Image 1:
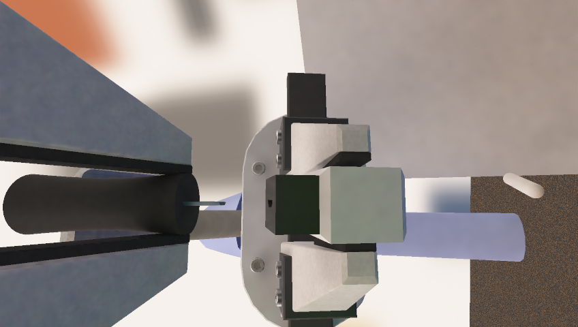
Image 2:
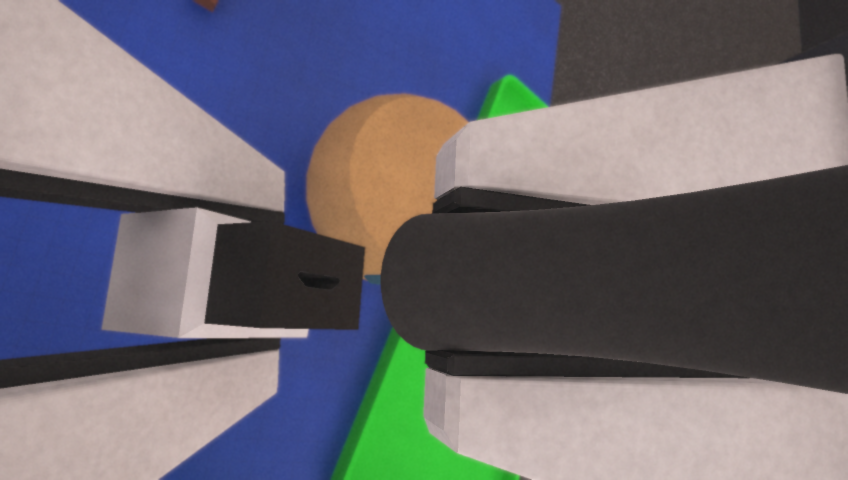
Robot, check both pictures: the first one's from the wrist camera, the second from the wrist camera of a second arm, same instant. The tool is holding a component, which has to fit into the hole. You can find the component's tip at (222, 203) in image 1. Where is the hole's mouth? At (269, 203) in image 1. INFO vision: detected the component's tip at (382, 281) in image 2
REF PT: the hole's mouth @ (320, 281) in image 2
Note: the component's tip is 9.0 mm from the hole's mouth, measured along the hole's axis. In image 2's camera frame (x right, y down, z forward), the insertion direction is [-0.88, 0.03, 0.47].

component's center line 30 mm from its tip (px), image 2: (745, 279)
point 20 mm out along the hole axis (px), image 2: (495, 285)
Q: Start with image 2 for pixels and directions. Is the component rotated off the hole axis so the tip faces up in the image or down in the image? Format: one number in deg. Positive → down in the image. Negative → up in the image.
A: +1
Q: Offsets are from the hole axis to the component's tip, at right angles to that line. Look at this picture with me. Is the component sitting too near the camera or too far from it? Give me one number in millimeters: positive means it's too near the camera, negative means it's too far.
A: +1.4 mm
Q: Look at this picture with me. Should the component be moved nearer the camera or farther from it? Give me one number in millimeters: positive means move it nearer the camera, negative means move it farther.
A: -1.4 mm
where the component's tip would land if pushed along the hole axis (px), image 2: (311, 280)
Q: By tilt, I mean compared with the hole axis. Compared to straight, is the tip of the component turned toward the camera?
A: No
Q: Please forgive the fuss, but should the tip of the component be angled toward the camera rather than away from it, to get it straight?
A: Yes
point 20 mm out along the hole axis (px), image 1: (160, 203)
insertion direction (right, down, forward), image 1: [0.98, 0.02, 0.18]
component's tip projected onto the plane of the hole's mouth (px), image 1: (269, 203)
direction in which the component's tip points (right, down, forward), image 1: [1.00, -0.01, -0.07]
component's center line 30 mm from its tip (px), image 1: (73, 203)
